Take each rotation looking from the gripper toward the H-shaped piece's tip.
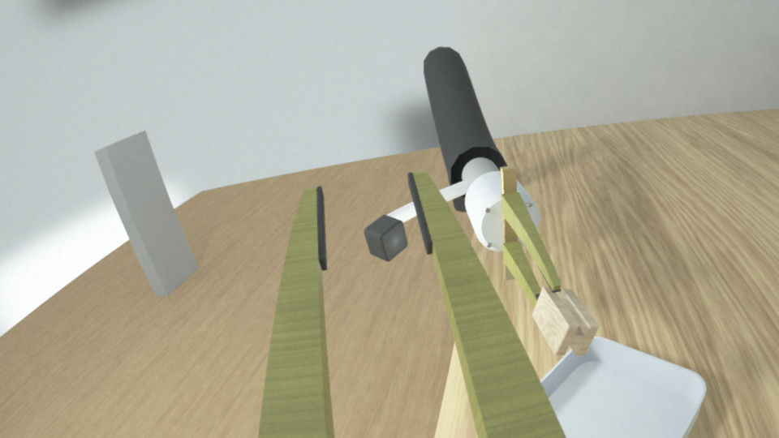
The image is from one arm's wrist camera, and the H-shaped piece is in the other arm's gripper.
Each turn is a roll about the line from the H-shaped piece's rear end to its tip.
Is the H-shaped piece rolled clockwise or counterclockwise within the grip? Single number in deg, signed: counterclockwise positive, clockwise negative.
18
